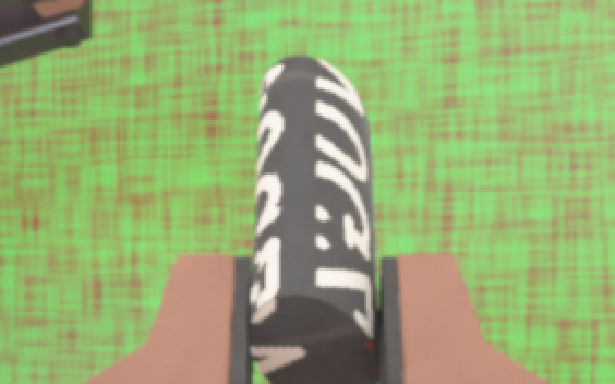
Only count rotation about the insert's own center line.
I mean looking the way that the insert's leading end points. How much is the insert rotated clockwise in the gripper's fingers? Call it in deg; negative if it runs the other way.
-18

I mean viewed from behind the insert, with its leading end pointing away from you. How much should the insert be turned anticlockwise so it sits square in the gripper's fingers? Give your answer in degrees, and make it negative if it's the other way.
-18

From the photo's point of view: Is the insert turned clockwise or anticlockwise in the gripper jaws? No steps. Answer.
Anticlockwise

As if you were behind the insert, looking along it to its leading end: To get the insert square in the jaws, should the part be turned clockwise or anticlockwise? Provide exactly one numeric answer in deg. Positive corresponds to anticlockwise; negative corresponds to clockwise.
-18

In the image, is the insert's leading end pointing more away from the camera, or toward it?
Away
